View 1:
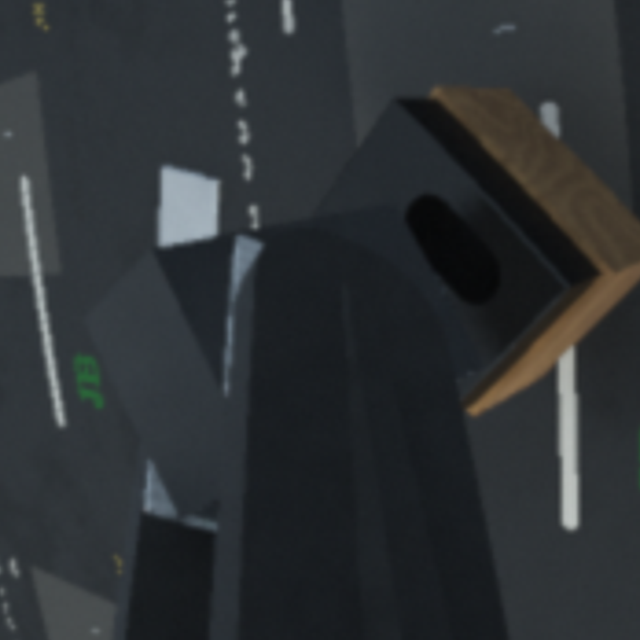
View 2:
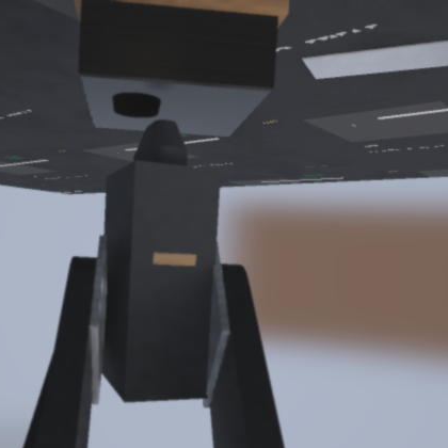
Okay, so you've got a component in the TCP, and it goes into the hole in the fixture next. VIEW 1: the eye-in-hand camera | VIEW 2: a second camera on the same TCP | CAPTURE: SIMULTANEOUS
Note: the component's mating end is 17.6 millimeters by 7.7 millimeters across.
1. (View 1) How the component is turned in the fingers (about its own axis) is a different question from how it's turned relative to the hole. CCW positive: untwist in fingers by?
+14°
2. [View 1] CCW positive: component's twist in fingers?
-14°
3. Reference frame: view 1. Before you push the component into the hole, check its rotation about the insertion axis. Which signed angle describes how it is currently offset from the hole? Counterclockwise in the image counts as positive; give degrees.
-14°
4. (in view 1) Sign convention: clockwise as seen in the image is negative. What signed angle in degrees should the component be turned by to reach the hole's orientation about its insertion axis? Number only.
14
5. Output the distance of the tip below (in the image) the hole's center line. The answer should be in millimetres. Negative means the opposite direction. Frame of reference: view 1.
6.2
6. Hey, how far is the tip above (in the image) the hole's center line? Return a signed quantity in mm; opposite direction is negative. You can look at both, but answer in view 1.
-6.2
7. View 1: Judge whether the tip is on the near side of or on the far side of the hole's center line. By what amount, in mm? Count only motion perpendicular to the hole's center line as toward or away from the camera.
2.3 mm to the far side
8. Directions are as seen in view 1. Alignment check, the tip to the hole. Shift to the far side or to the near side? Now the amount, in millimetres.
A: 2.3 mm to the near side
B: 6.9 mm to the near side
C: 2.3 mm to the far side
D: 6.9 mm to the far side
A
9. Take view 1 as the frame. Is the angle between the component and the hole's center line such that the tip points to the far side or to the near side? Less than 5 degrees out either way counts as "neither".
neither
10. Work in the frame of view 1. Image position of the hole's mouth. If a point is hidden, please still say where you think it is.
[451, 248]
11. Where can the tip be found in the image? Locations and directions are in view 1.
[435, 297]
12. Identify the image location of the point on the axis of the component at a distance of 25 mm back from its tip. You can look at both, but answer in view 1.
[326, 335]
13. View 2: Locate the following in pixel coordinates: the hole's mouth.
[136, 106]
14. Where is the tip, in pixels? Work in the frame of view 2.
[160, 125]
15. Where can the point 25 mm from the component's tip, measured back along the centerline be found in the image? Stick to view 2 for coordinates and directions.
[154, 253]
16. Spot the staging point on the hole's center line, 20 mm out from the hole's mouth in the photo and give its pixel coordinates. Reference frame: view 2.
[131, 205]
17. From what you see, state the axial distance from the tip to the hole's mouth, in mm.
4.4
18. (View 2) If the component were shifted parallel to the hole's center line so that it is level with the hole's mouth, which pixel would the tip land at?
[162, 102]
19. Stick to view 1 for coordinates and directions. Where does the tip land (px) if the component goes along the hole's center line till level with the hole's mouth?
[451, 292]
